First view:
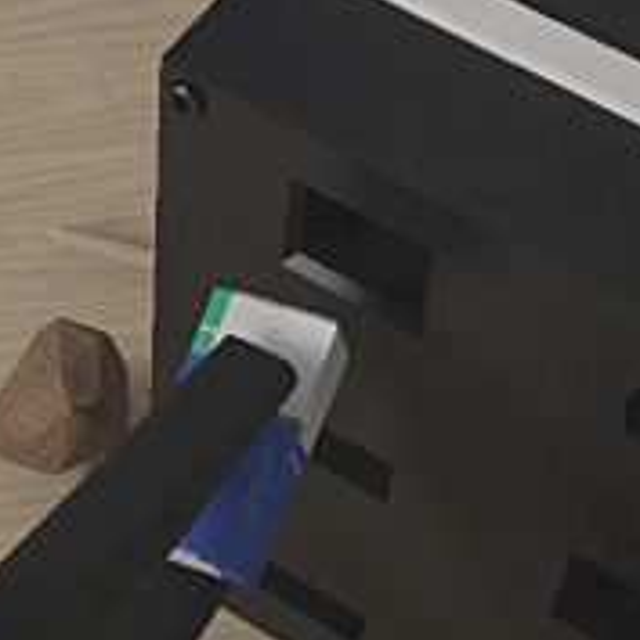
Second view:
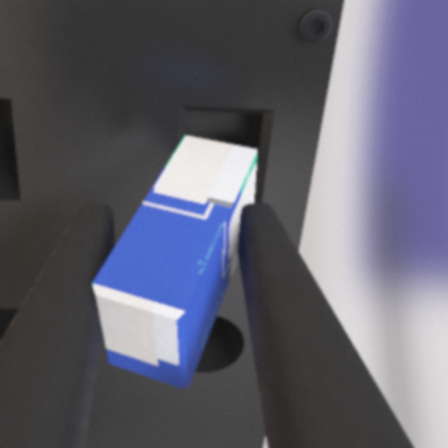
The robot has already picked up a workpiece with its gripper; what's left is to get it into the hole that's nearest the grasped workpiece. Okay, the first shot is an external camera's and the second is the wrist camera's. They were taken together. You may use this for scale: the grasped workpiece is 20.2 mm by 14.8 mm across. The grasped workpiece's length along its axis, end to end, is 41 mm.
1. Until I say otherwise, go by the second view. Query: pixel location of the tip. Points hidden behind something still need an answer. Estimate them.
(221, 178)
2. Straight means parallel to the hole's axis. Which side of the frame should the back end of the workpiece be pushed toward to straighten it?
Right
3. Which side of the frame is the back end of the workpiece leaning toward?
Left
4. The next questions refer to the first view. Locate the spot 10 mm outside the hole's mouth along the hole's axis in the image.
(321, 300)
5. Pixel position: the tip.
(285, 316)
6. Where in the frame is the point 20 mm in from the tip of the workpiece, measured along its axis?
(238, 433)
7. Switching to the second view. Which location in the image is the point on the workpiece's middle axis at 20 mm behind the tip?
(187, 246)
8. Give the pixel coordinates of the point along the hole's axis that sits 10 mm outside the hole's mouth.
(225, 181)
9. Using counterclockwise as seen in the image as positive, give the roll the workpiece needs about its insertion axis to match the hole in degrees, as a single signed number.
-3
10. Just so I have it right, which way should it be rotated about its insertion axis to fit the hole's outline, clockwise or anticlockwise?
Clockwise
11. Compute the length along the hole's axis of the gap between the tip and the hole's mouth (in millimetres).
14.8
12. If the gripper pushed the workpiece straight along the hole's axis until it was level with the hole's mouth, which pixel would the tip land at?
(216, 147)
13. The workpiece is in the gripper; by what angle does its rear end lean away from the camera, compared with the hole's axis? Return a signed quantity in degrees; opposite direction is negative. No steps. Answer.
8
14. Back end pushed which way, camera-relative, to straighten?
Toward the camera.
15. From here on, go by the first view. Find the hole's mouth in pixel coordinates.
(356, 259)
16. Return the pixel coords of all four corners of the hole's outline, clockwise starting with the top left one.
(300, 191), (425, 258), (411, 326), (292, 261)
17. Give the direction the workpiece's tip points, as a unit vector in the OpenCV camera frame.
[0.38, -0.92, 0.09]
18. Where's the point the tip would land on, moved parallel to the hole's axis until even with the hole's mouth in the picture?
(337, 256)
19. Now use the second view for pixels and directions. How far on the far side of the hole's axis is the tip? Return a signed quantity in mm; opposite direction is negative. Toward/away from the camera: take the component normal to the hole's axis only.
-3.7
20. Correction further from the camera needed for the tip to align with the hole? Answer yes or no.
yes
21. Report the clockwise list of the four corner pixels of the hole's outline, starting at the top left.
(188, 114), (264, 117), (253, 203), (182, 200)
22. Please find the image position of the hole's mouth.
(222, 160)
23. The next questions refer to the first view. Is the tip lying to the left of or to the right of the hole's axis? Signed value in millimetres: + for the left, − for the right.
2.7
